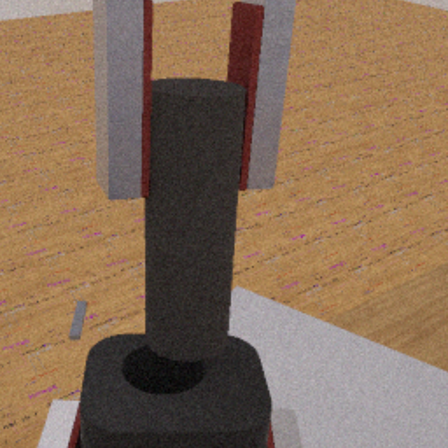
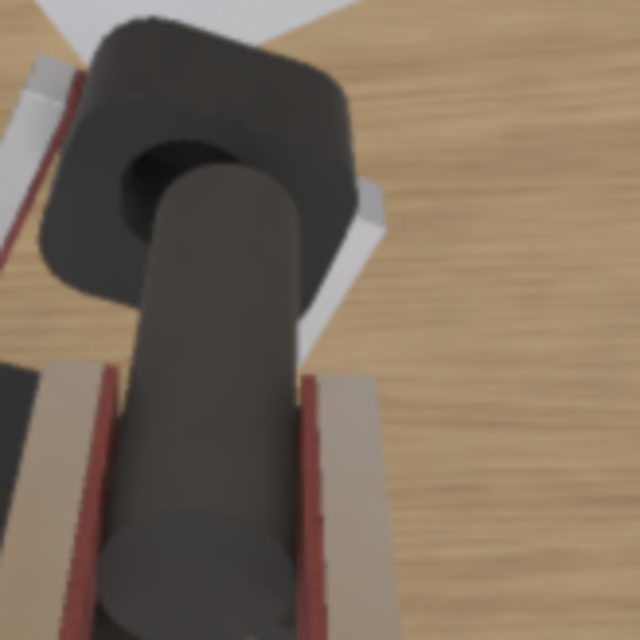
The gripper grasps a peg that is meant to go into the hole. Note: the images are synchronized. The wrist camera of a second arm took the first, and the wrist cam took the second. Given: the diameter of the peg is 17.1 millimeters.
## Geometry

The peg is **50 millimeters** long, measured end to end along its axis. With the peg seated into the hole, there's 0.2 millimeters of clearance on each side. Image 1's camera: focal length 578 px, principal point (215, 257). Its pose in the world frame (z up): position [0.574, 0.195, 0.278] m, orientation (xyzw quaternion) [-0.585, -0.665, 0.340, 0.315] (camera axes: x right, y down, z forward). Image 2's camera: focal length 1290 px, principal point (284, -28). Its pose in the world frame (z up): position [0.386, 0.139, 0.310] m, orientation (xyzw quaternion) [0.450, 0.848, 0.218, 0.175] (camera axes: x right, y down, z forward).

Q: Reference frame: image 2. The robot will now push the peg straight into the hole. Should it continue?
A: No. Shift the peg 0.005 m left and 0.001 m away from the camera. Then guide it straight in.
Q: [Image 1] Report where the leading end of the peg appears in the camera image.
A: (187, 336)
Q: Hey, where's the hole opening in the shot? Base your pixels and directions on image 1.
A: (164, 367)
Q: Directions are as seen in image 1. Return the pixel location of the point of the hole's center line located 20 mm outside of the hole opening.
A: (167, 282)
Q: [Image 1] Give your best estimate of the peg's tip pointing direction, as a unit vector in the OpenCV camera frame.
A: [-0.05, 0.89, 0.44]
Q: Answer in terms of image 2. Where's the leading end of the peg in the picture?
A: (227, 223)
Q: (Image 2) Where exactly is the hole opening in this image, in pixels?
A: (187, 198)
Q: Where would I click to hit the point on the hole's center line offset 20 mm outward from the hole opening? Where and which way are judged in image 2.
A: (176, 305)
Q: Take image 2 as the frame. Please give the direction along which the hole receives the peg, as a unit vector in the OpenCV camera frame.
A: [-0.01, -0.43, 0.90]
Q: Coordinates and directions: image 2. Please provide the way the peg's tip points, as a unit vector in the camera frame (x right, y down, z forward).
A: [0.01, -0.43, 0.90]
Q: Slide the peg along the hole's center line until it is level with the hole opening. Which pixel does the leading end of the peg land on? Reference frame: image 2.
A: (228, 194)
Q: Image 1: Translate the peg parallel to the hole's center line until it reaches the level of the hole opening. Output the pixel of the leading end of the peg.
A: (185, 360)
